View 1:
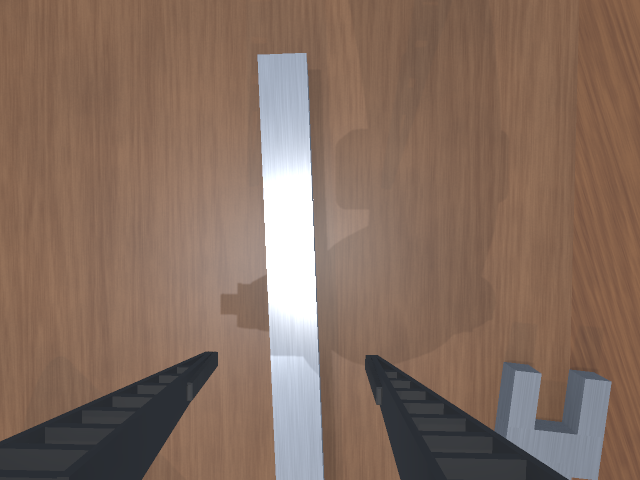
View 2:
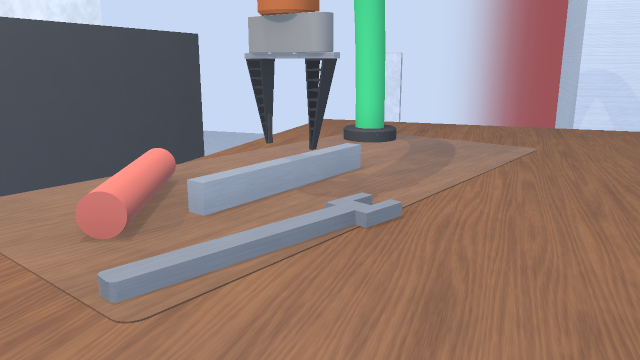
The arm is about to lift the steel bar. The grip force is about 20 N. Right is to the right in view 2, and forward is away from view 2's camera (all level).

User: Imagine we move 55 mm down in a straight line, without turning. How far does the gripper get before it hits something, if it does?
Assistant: About 43 mm
